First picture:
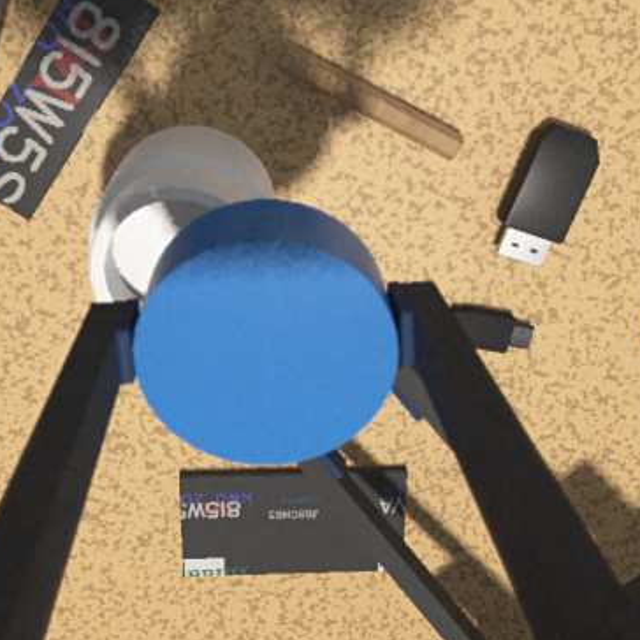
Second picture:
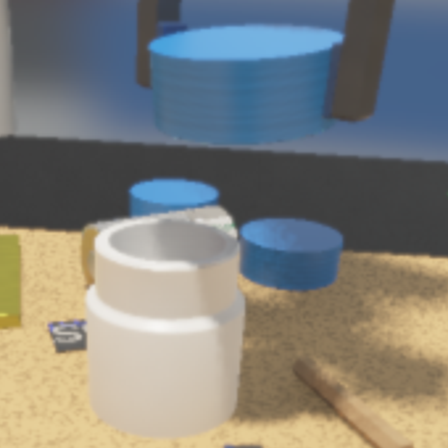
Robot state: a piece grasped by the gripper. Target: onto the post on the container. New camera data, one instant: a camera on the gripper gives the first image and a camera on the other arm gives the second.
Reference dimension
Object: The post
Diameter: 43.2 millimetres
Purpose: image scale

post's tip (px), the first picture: [178, 270]
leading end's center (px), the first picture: [266, 308]
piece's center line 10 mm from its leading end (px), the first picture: [266, 334]
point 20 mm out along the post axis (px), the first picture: [171, 303]
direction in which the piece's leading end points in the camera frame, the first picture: [-0.01, -0.40, 0.91]
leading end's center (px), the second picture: [245, 118]
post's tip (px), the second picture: [167, 240]
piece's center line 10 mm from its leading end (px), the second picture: [245, 77]
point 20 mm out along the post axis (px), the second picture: [169, 172]
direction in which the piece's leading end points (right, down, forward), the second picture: [0.05, 0.82, 0.58]
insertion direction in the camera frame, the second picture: [-0.04, 0.85, 0.52]
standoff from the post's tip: 37 mm
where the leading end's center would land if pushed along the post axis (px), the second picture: [234, 253]
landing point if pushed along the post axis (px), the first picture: [263, 247]
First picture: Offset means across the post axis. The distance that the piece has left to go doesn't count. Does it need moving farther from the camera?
Yes.
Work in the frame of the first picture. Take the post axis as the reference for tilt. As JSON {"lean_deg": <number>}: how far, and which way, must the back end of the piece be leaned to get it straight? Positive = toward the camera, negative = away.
{"lean_deg": 6.3}
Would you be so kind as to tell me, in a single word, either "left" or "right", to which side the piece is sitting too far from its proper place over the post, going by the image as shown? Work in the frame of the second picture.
right
